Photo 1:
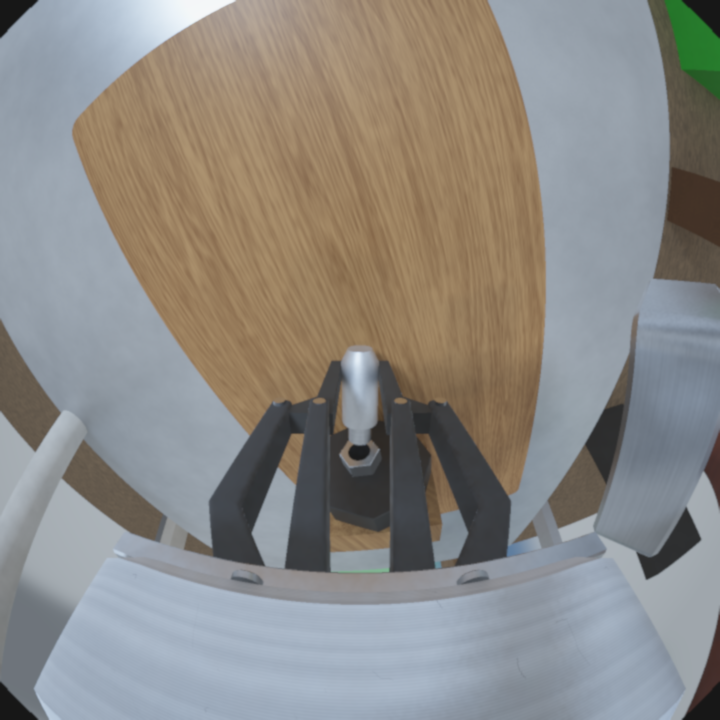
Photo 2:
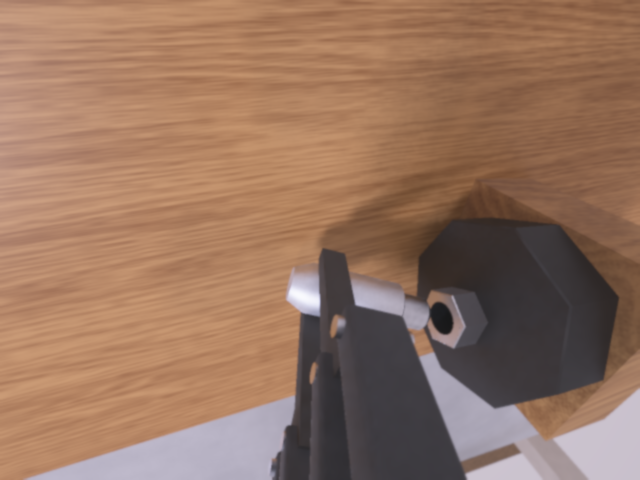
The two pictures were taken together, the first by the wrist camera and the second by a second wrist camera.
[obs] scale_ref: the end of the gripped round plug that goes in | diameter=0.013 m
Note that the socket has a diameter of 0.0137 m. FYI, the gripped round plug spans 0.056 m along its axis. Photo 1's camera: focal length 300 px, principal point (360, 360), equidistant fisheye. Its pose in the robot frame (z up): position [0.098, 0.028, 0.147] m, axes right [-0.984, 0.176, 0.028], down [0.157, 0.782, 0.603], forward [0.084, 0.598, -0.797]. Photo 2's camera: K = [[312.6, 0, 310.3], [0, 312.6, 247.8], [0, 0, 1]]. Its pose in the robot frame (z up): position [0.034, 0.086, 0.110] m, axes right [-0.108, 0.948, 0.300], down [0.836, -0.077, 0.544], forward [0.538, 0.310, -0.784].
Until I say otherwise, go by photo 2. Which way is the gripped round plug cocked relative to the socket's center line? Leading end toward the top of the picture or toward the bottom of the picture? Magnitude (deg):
21 degrees down
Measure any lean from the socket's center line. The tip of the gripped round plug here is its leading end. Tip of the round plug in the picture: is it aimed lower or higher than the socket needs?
lower
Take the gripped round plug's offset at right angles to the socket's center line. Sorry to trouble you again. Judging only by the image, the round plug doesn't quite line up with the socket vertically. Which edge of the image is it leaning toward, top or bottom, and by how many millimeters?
Top, 2.5 mm
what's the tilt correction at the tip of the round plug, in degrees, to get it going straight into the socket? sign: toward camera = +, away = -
-4°
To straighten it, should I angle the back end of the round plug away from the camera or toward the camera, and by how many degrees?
Toward the camera, 4 degrees
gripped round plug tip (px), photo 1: (359, 441)
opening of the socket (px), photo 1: (359, 451)
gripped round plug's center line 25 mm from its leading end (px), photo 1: (359, 403)
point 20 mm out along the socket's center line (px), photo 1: (352, 431)
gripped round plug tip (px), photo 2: (424, 314)
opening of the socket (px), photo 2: (441, 318)
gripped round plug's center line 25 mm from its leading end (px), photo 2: (366, 301)
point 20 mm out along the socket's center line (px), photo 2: (399, 325)
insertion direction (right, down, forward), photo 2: [0.95, -0.08, 0.31]
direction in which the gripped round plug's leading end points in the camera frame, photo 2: [0.96, 0.24, 0.14]
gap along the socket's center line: 8.0 mm
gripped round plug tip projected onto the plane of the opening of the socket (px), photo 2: (440, 312)
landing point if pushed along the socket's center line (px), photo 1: (362, 448)
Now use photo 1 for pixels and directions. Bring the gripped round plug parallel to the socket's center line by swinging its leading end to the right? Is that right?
yes
